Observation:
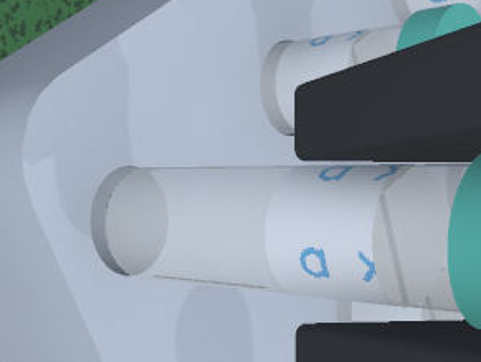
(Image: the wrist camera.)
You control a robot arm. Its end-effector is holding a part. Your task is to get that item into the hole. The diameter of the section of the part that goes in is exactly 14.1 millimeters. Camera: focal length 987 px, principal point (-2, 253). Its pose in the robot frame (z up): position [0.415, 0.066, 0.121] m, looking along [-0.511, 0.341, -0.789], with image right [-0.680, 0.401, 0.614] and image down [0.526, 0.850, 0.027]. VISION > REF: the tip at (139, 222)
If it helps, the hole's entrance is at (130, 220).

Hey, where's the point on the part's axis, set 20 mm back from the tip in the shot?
(270, 228)
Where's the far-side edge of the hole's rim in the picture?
(168, 221)
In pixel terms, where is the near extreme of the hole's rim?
(90, 220)
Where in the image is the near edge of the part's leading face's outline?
(104, 222)
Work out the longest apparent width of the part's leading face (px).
99 px
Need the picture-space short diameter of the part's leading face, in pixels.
68 px
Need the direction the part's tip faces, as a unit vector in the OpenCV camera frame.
[-0.62, -0.06, 0.78]
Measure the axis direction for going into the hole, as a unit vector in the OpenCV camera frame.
[-0.61, -0.03, 0.79]
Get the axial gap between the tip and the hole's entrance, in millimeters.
7 mm
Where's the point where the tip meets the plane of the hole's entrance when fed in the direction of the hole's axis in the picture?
(103, 222)
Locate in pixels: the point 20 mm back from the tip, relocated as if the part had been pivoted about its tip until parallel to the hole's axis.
(269, 222)
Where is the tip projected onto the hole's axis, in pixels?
(167, 220)
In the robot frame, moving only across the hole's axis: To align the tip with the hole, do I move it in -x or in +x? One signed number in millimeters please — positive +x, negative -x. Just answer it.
-5
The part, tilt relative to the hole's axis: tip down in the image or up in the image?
up
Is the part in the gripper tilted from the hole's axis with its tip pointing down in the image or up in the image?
up
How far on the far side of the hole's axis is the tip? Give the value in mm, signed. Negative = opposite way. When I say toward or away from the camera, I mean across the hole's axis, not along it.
-5
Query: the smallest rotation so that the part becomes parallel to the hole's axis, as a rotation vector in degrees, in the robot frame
[2, 0, 0]
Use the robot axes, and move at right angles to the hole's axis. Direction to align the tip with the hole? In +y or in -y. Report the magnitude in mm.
+y, 2 mm
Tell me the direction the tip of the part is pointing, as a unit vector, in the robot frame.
[-0.01, -0.04, -1.00]
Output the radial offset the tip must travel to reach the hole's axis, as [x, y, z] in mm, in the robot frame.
[-4.6, 2.5, 0.0]
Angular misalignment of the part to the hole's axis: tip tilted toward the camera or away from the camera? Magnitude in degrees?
toward, 1 degree
